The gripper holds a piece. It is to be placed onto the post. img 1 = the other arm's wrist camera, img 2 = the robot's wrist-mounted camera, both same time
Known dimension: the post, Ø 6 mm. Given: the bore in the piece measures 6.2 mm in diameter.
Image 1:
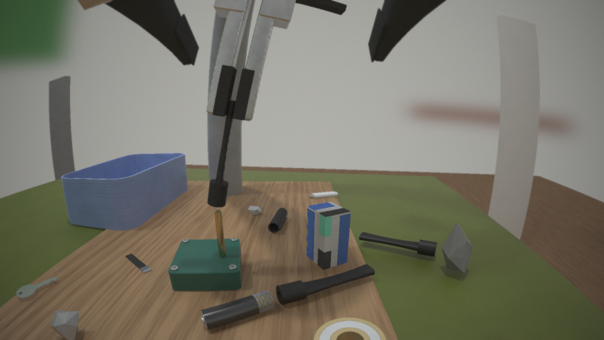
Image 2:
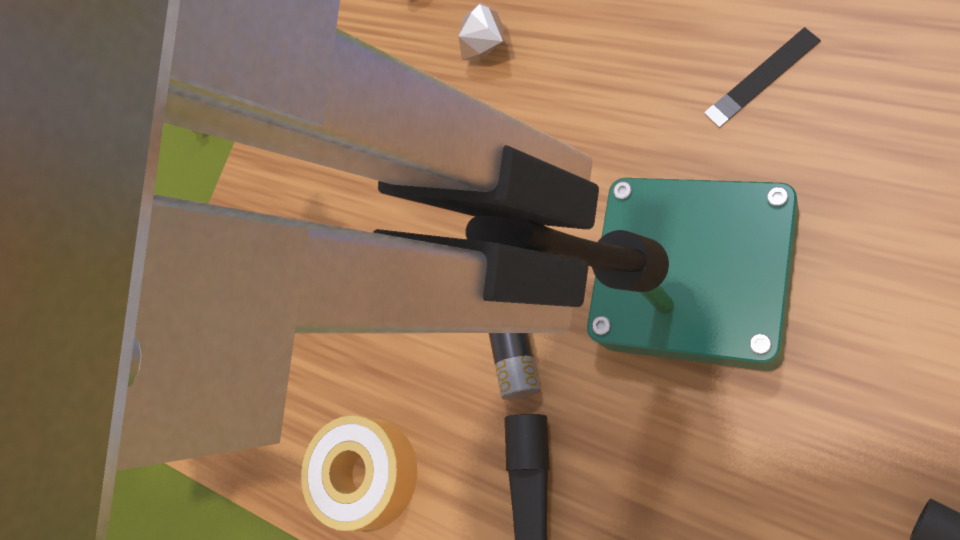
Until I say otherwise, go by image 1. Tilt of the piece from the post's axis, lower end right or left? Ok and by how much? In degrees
11° left
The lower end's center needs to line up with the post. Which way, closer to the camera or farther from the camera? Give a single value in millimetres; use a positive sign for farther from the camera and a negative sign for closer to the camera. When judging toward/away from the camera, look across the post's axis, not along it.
-3.0
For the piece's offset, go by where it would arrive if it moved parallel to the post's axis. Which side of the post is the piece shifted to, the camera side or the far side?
The far side, 3.0 mm.
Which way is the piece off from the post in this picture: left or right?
left
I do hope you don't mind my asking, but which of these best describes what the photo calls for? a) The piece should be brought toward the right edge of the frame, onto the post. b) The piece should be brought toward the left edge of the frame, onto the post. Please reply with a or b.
a
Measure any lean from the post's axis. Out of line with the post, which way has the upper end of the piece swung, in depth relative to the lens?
Toward the lens
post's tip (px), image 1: (217, 210)
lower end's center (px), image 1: (216, 203)
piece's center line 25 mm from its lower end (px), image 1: (220, 174)
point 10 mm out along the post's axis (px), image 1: (216, 198)
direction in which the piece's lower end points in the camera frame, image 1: [-0.22, 0.95, 0.23]
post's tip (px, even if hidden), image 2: (634, 271)
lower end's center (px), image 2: (642, 264)
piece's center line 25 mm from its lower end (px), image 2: (609, 257)
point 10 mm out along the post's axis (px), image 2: (626, 262)
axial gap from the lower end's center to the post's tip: 4.4 mm
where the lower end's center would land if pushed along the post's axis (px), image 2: (645, 269)
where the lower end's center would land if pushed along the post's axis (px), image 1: (216, 208)
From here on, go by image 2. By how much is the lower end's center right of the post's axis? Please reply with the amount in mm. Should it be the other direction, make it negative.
3.1
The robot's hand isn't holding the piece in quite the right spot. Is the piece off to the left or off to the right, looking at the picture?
It's off to the right.
